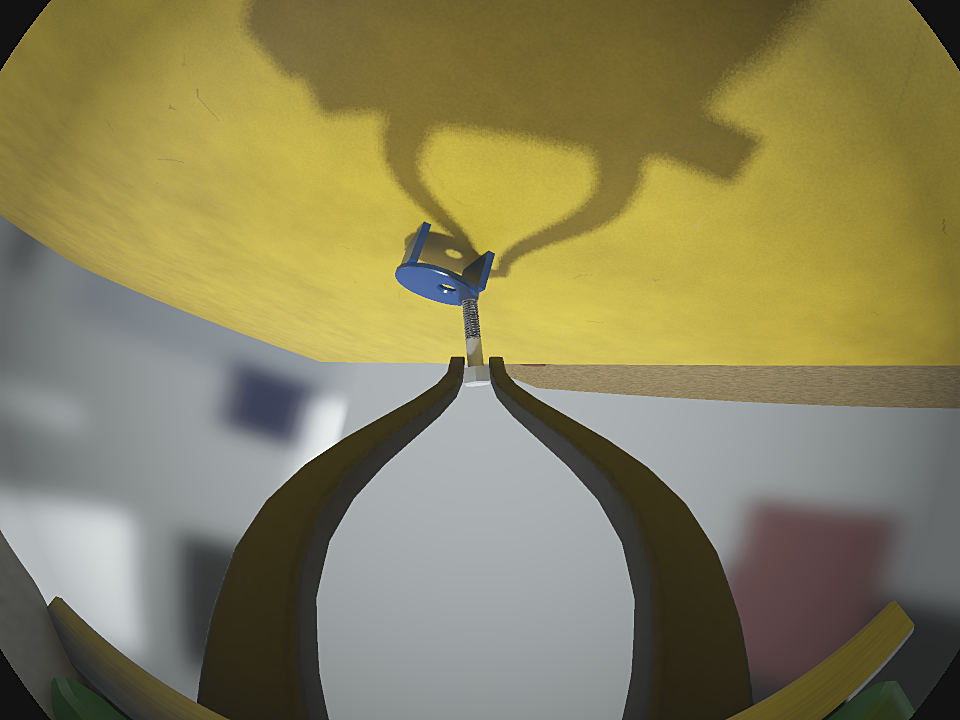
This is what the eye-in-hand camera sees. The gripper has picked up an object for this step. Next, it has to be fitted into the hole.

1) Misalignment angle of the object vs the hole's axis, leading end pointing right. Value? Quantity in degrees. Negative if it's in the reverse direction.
-20

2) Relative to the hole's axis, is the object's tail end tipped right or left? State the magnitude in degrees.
right, 20°
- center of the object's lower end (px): [469, 301]
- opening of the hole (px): [447, 289]
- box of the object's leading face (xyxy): [461, 298, 477, 303]
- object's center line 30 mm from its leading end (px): [477, 380]
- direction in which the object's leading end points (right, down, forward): [-0.10, -0.98, 0.19]
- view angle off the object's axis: 70°
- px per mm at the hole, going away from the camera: 0.9
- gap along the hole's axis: 2 mm
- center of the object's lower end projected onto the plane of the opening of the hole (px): [471, 295]
